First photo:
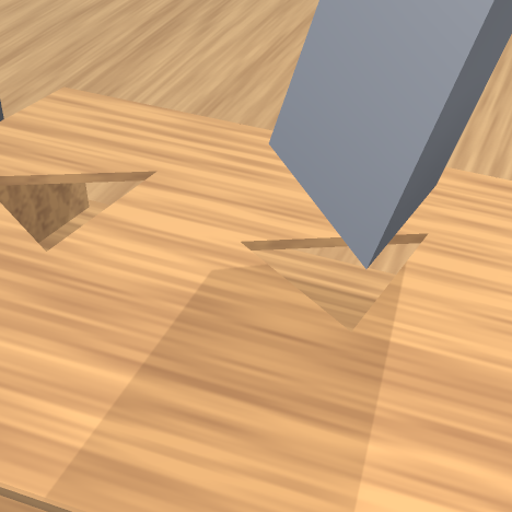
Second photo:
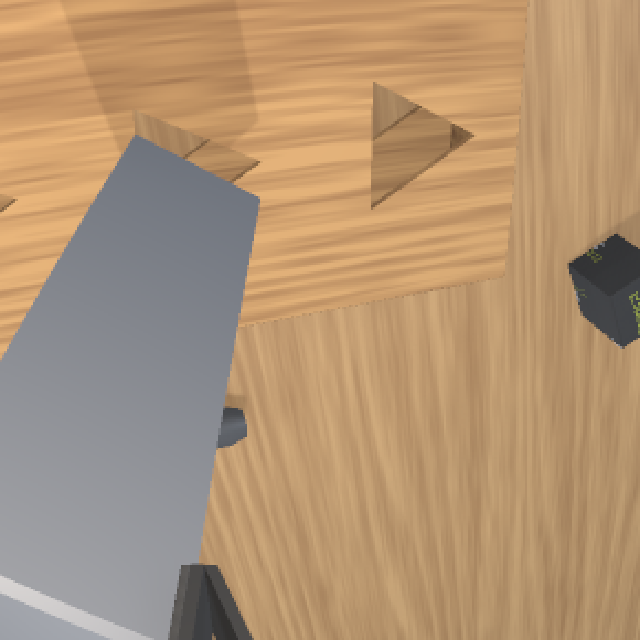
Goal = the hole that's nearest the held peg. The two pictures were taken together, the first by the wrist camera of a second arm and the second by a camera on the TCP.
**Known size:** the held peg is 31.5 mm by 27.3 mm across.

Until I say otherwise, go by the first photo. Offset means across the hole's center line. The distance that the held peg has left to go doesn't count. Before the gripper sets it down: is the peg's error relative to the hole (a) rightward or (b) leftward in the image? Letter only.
a

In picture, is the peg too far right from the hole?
Yes

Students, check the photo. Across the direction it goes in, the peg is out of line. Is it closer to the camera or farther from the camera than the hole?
Closer

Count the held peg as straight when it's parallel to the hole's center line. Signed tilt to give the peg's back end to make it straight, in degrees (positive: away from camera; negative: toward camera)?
+9.7°

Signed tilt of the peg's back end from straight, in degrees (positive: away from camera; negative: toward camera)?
-9.7°

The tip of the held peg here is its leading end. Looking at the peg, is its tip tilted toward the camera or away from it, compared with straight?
away

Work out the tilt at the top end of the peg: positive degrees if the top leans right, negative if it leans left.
+18.8°

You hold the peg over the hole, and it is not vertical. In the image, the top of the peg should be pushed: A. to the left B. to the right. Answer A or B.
A

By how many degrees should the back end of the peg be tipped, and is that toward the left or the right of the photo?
18.8°, toward the left.
